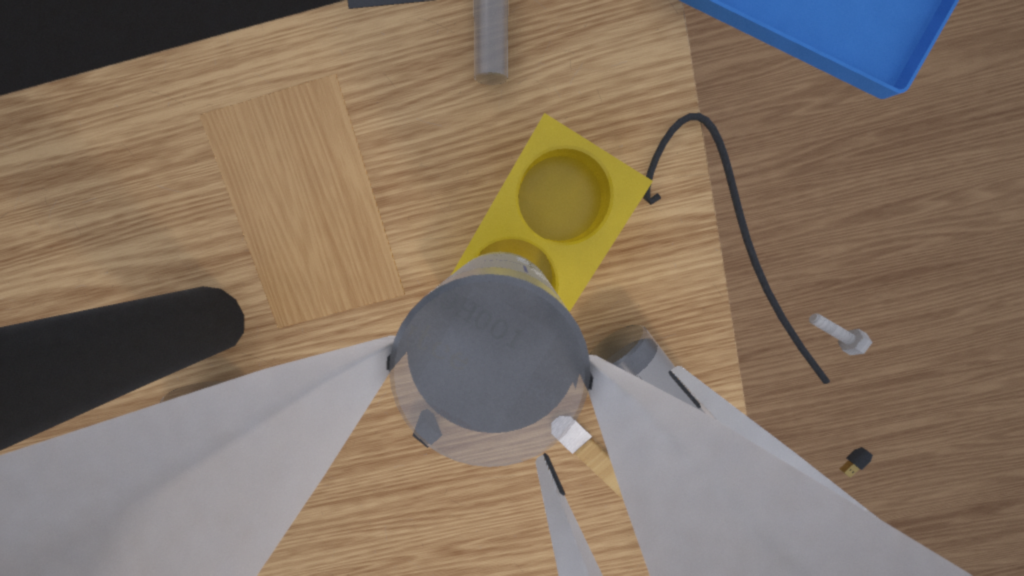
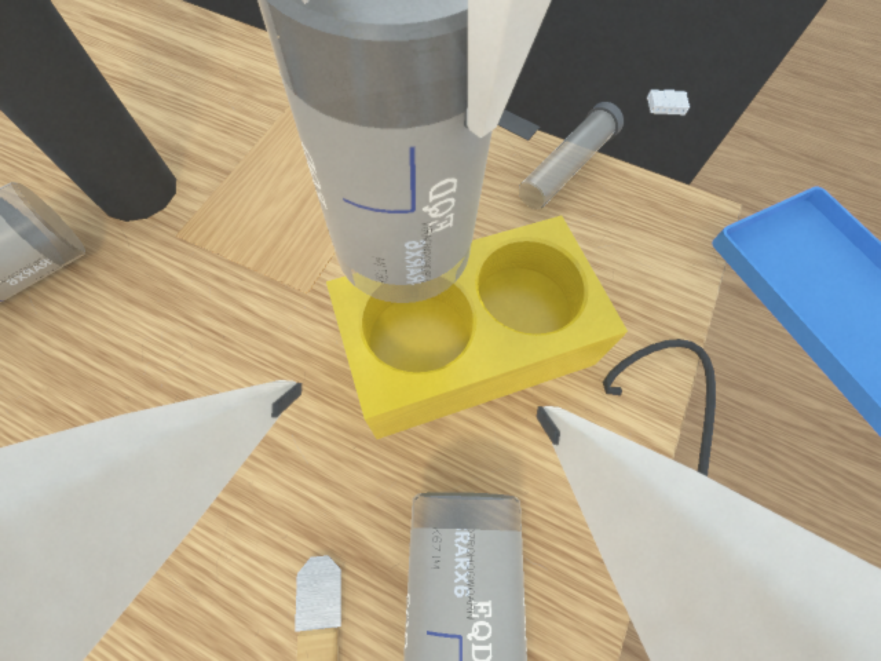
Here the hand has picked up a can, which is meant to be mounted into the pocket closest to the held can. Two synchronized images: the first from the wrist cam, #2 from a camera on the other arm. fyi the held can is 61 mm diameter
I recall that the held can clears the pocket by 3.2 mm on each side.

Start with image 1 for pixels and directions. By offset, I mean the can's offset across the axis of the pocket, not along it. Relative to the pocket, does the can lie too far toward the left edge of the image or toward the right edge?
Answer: It lies too far toward the left edge.
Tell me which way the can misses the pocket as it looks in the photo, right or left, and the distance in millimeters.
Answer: Left, 5.1 millimeters
